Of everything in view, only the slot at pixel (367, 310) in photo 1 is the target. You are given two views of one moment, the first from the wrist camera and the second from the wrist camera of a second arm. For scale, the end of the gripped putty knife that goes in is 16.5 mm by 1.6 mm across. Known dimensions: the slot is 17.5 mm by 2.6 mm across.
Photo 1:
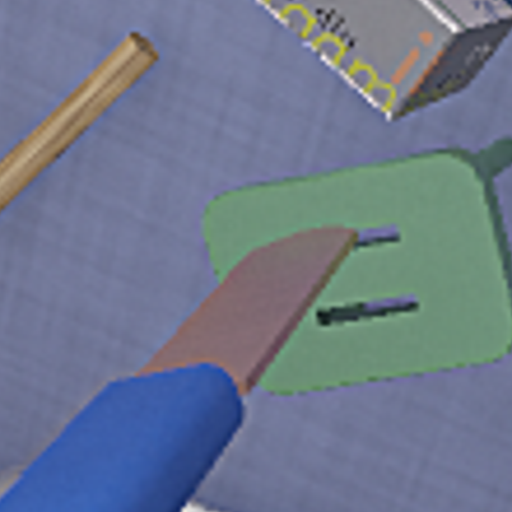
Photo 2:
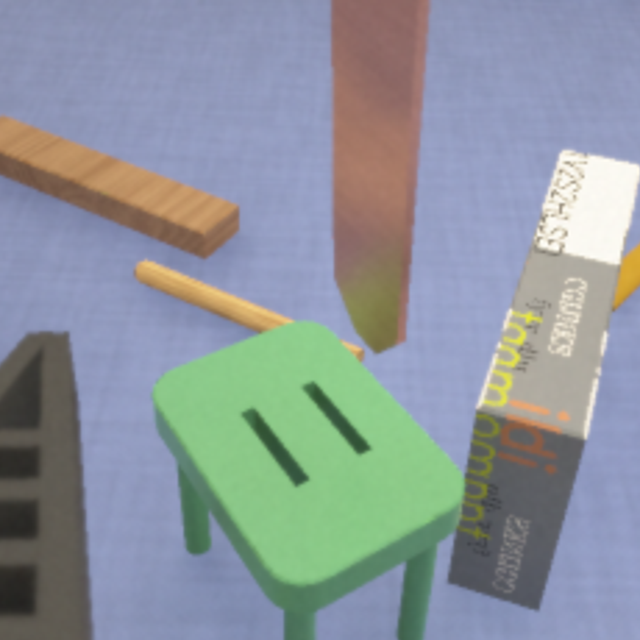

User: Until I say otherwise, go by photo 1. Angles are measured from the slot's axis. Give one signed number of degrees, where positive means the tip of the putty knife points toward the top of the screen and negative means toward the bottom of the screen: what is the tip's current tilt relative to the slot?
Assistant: 5
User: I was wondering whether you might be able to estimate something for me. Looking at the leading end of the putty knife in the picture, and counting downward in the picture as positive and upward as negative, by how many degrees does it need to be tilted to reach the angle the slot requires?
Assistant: +5°
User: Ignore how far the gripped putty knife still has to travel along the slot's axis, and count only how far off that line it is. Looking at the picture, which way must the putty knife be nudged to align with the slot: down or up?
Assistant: Down
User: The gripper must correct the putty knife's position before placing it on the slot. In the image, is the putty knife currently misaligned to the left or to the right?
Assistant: To the left
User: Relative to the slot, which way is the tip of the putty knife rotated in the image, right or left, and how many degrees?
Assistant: Left, 6 degrees
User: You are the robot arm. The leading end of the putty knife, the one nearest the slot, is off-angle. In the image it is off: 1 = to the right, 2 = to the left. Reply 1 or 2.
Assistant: 2
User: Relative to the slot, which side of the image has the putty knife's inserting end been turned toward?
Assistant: Left
